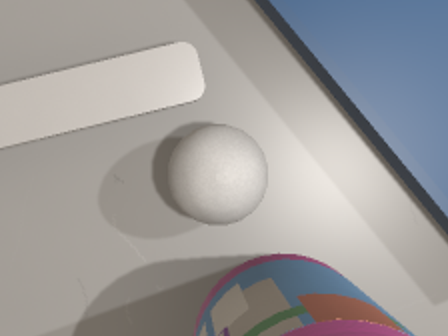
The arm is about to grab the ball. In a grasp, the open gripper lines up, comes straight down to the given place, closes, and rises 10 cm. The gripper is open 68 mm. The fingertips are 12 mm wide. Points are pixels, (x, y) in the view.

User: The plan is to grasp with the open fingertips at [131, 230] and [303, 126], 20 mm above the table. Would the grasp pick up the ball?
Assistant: Yes
